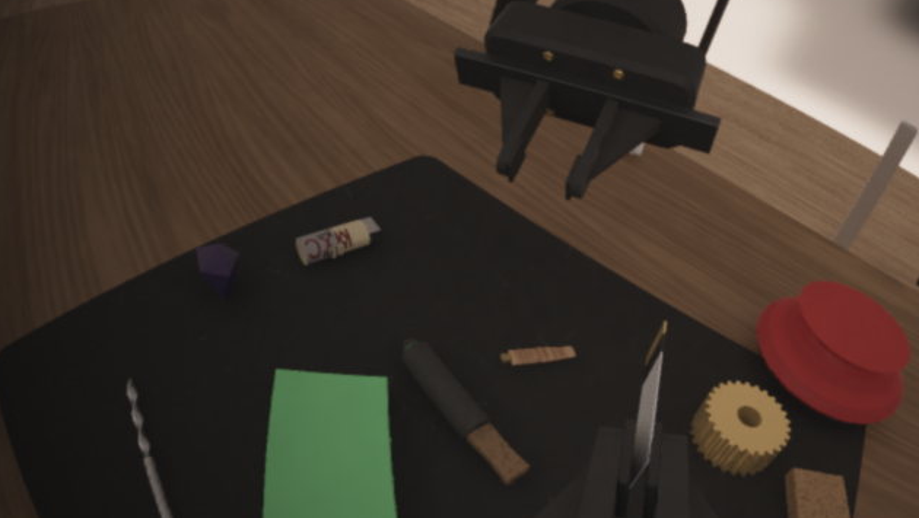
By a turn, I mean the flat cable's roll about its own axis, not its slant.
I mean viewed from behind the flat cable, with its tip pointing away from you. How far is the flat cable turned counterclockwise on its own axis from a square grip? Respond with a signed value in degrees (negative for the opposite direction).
-15
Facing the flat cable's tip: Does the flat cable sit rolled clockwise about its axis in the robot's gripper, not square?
no
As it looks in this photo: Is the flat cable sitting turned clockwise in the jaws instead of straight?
yes
